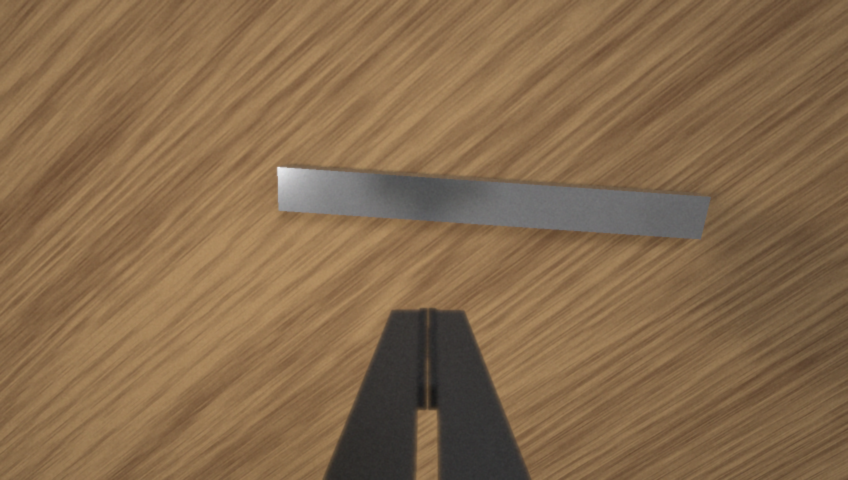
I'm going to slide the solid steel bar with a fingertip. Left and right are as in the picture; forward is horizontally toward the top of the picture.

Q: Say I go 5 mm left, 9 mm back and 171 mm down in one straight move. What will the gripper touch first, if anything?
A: The solid steel bar
